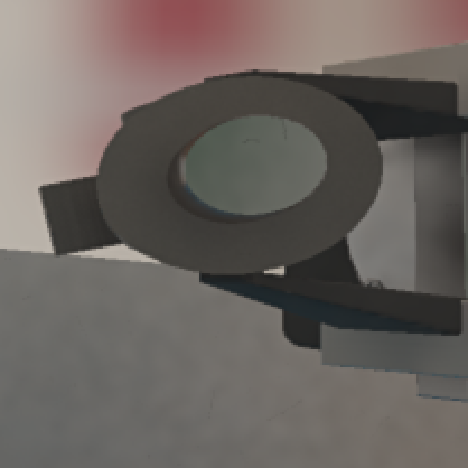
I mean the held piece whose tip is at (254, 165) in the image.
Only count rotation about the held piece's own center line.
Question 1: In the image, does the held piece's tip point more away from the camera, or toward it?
toward
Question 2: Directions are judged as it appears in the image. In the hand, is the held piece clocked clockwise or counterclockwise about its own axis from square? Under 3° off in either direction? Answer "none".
counterclockwise
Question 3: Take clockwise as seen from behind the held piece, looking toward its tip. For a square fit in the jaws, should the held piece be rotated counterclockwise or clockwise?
counterclockwise
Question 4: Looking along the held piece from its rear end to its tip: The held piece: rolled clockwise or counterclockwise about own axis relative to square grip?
clockwise
